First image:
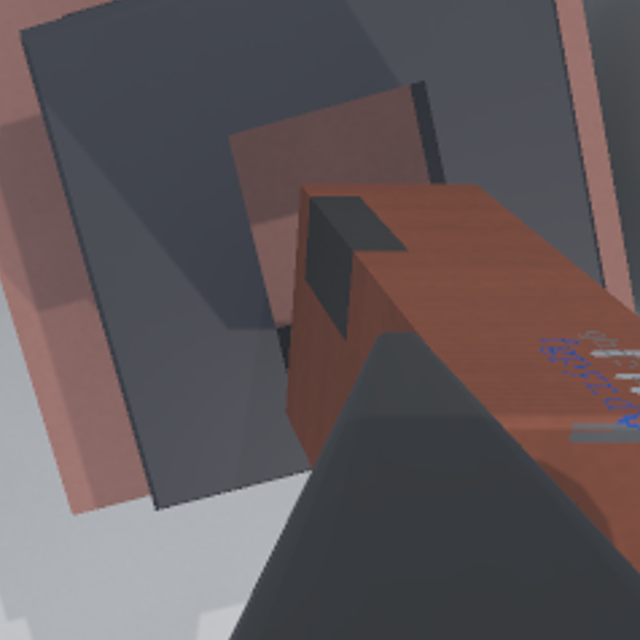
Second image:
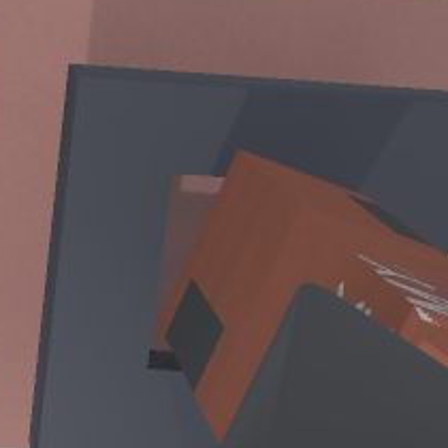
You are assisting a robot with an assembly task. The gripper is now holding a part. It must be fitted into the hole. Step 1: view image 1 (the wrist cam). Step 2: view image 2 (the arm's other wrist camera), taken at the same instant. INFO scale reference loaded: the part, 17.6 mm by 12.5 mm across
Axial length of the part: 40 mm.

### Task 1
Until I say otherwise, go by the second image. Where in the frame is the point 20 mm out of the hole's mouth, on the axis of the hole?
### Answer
(299, 362)
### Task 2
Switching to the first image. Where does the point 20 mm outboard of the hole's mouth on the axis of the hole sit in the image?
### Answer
(431, 327)
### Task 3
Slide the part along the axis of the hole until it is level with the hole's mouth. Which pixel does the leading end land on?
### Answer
(360, 277)
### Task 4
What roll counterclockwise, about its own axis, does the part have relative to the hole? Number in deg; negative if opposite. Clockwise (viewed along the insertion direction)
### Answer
-16
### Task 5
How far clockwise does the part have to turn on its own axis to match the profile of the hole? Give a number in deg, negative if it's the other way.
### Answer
-16
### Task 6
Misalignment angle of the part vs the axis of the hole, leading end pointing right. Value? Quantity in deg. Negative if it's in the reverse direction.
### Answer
0
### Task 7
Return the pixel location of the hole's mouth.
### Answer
(353, 231)
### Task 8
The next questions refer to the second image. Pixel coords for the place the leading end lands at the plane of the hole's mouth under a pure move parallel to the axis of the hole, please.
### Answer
(244, 242)
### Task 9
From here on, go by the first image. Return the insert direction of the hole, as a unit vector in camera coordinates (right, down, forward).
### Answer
[0.00, -0.30, 0.96]
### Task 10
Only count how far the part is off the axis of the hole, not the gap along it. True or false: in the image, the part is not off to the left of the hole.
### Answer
True
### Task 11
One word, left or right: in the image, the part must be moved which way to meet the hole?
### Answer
left
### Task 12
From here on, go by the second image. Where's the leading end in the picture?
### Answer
(258, 259)
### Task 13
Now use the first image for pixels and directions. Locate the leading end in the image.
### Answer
(377, 299)
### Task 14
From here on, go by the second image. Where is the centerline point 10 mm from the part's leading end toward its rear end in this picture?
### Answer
(291, 297)
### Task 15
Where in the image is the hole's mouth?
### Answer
(236, 279)
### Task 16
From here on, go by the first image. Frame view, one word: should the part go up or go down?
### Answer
up
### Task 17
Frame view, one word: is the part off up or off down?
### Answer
down
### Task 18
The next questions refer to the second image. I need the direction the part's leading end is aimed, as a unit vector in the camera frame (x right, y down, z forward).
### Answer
[0.00, -0.29, 0.96]
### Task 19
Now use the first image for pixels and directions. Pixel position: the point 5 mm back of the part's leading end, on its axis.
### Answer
(395, 323)
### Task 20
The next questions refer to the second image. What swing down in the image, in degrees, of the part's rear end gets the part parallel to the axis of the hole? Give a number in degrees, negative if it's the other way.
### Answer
0
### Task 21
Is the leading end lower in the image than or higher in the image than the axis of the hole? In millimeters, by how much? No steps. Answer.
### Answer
higher, 4 mm
